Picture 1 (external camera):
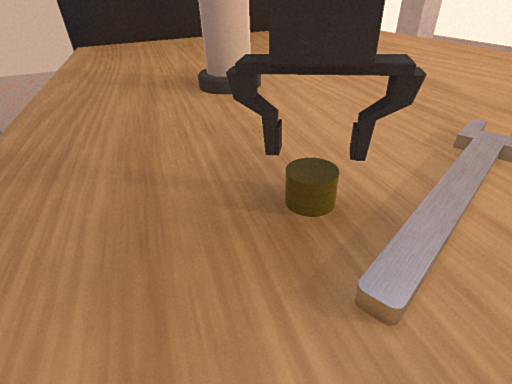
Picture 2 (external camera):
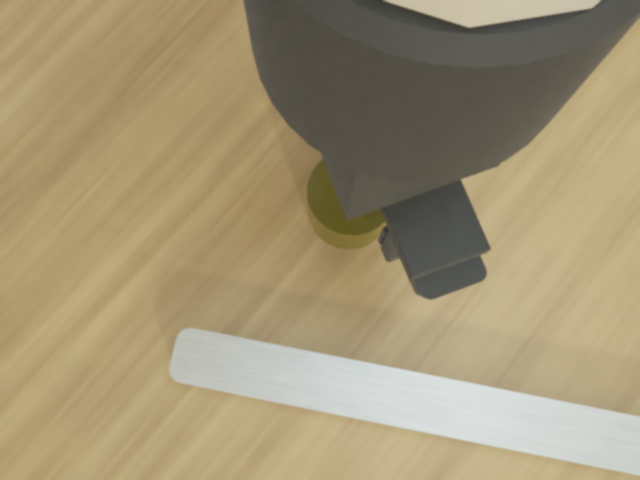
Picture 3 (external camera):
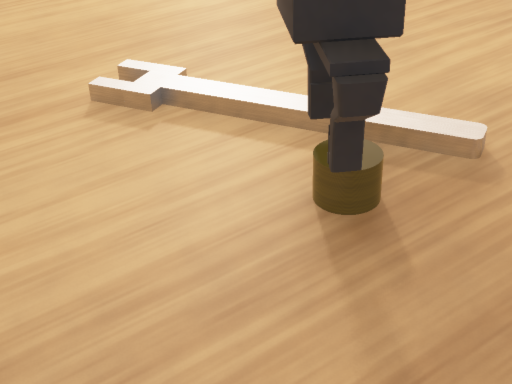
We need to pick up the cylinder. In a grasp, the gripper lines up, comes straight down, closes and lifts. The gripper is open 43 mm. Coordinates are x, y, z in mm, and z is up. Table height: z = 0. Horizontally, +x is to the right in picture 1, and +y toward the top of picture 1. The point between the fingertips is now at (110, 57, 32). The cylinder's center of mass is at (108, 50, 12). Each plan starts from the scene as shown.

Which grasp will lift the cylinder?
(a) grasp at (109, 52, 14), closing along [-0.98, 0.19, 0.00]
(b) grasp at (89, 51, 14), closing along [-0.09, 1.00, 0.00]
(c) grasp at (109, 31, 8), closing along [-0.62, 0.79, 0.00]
(a)
